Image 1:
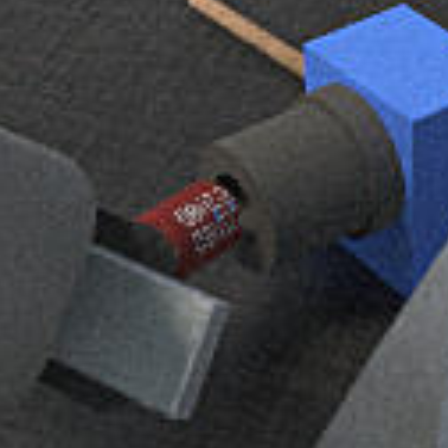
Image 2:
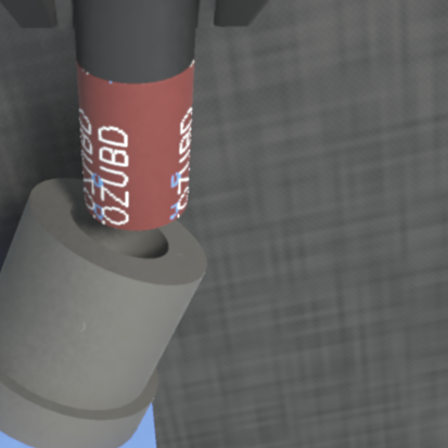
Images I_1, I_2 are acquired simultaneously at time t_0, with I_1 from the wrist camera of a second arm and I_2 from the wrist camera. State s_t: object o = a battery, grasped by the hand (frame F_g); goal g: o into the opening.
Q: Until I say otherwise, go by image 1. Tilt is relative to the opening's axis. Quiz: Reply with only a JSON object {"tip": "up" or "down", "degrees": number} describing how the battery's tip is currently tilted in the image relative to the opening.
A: {"tip": "up", "degrees": 6}
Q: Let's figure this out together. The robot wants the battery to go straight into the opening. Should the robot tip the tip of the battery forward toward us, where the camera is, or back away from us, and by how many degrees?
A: Forward toward us, 26 degrees.
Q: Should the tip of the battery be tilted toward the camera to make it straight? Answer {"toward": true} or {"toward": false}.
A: {"toward": true}
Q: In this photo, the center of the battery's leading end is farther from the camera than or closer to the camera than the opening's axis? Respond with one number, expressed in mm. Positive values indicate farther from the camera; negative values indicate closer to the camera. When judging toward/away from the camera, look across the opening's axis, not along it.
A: -0.3
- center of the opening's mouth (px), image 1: [235, 209]
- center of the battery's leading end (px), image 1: [212, 215]
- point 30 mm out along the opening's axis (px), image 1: [103, 267]
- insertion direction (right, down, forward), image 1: [0.86, -0.32, 0.39]
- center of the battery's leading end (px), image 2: [136, 200]
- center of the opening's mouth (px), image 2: [120, 228]
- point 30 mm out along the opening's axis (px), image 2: [209, 30]
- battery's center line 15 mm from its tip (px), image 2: [135, 105]
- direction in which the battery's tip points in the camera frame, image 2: [0.01, 0.75, 0.66]
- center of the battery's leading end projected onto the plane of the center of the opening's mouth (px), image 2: [122, 231]
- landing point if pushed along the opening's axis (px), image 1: [234, 205]
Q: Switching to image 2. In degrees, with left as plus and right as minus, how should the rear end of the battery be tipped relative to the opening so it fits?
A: -20°
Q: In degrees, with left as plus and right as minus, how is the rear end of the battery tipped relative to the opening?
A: +20°
